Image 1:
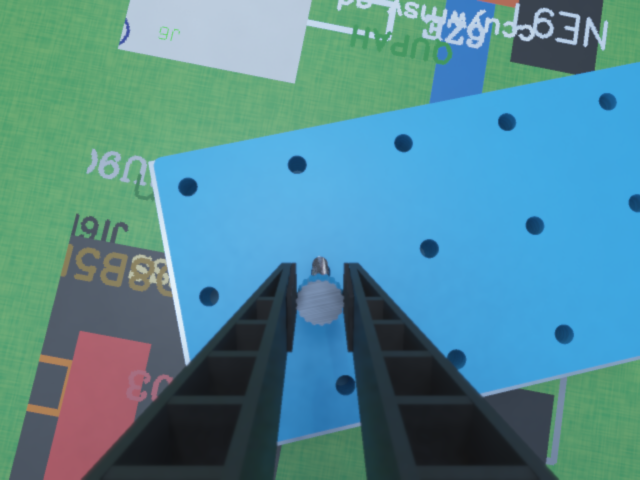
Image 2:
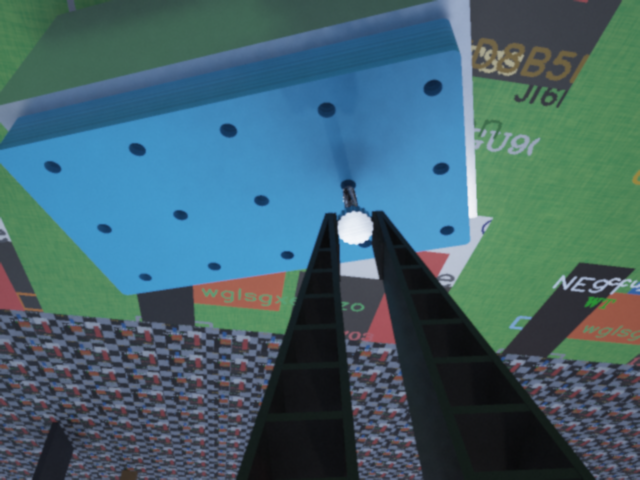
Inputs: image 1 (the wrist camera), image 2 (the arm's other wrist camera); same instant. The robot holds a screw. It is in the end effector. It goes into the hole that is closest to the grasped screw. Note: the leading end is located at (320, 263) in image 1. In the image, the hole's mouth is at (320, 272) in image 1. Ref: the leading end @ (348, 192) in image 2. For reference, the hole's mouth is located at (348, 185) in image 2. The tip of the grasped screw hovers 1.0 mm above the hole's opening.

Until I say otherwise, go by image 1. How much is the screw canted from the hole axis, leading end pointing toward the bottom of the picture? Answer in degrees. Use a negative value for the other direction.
-22
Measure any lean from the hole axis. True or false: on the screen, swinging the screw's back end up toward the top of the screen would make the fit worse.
False
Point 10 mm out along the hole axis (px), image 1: (322, 270)
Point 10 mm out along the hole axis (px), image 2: (348, 203)
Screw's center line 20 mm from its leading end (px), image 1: (320, 286)
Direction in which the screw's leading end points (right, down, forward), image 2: [-0.01, -0.45, 0.89]
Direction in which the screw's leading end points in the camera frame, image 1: [0.00, -0.26, 0.97]
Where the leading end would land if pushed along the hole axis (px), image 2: (348, 190)
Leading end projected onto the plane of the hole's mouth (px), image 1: (319, 264)
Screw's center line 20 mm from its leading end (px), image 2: (352, 213)
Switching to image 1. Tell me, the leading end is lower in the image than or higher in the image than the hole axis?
Higher
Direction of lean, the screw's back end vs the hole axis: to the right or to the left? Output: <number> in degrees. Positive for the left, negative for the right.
2
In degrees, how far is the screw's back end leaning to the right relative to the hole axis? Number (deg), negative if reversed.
-2
